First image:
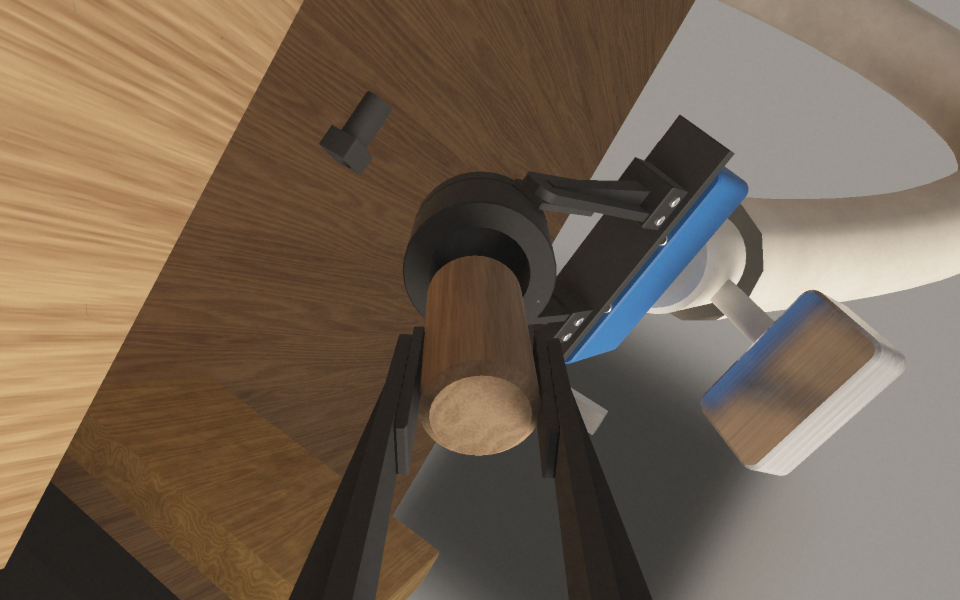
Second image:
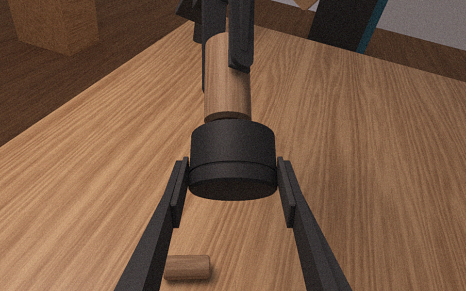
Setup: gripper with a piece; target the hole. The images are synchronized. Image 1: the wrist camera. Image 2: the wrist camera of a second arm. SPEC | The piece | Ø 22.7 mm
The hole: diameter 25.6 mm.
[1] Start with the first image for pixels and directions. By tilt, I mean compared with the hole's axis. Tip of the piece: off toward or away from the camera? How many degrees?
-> Toward, 2°
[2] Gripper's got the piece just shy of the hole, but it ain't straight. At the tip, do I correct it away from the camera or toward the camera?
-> Away
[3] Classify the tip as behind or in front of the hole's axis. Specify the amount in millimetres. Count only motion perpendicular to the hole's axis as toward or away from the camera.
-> 2 mm behind
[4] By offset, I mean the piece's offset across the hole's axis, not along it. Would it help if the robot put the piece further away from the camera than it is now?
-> No
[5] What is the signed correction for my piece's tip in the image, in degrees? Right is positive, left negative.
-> 3°
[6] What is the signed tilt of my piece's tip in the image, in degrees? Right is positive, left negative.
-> -3°
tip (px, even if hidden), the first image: [474, 293]
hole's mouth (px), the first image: [479, 275]
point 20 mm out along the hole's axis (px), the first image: [478, 313]
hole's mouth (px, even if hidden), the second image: [232, 137]
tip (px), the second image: [227, 125]
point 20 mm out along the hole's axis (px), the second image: [232, 100]
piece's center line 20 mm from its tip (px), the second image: [227, 87]
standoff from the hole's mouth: 6 mm
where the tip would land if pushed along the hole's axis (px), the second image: [227, 137]
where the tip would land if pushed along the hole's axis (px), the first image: [474, 282]
